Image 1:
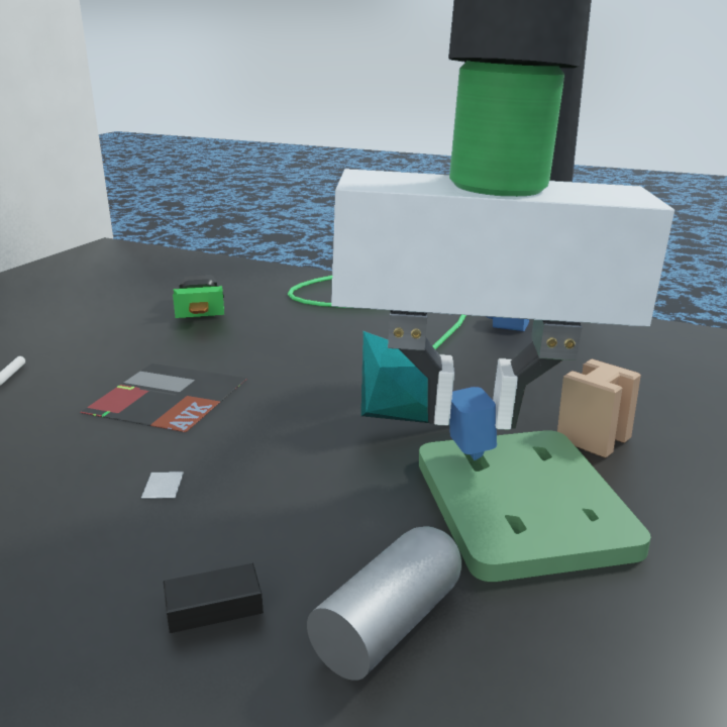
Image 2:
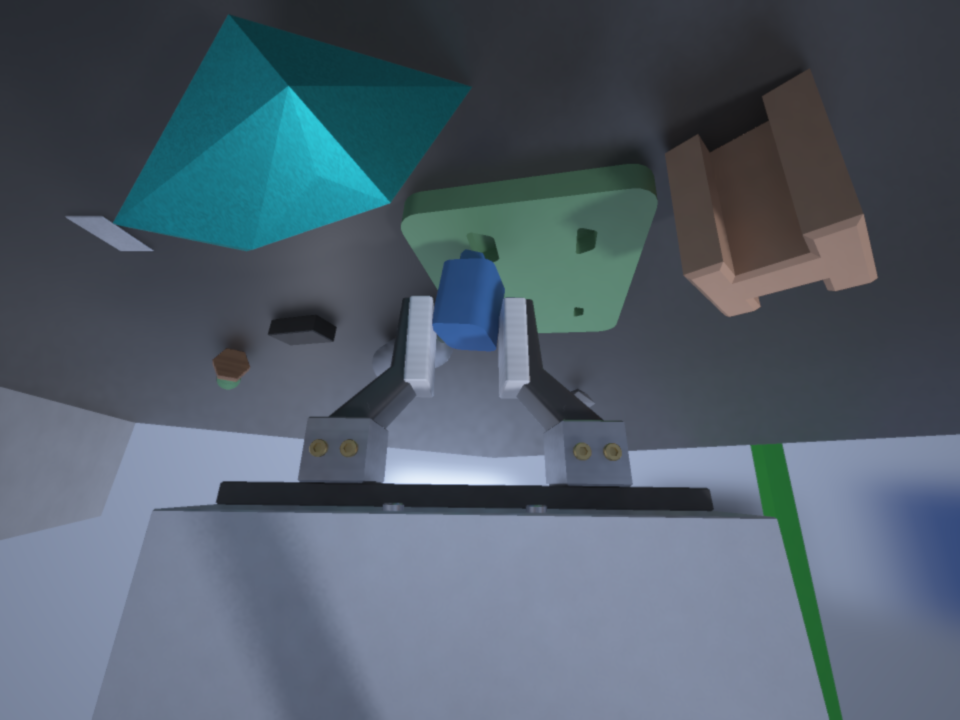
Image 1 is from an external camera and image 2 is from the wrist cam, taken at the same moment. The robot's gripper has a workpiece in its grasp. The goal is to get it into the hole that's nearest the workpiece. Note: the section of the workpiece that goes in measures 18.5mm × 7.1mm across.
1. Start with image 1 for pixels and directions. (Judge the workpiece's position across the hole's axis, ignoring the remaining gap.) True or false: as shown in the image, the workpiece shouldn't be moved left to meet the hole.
True

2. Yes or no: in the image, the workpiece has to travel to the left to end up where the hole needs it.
No

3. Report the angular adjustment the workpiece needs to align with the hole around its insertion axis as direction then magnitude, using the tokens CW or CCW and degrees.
CW 4

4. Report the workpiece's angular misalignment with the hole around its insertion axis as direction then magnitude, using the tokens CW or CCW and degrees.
CCW 4

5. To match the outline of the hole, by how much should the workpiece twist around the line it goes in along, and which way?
Clockwise, 4°.

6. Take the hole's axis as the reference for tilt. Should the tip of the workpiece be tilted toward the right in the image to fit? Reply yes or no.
no

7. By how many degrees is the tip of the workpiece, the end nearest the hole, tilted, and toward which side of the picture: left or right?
5° to the right

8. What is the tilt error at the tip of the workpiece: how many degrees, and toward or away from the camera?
2° away from the camera

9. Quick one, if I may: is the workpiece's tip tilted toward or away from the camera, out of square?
Away
